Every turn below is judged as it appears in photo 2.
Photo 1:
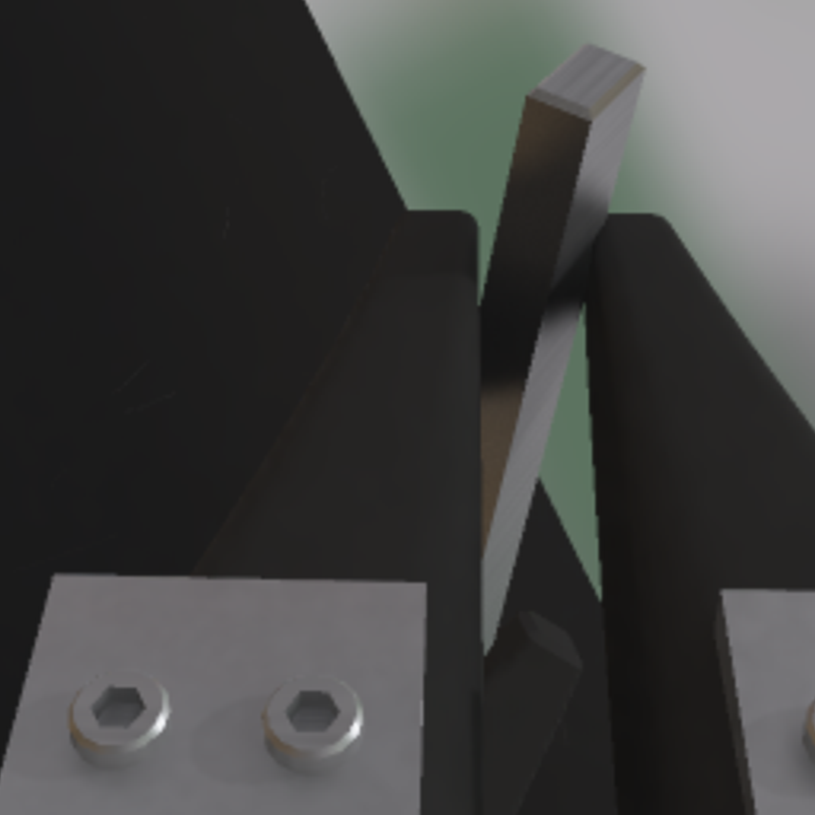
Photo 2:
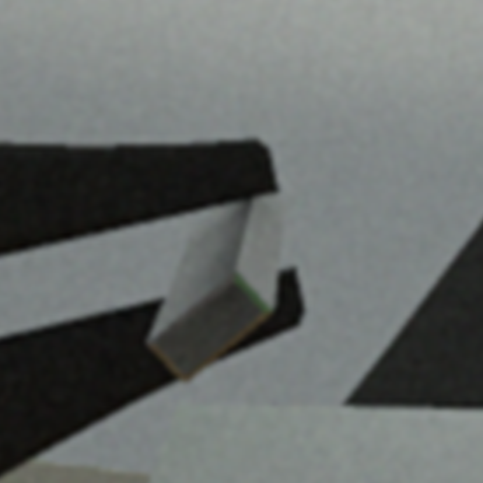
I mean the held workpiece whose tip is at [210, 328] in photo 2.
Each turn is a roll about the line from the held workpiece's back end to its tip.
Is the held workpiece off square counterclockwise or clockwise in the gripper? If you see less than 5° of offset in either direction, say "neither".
counterclockwise
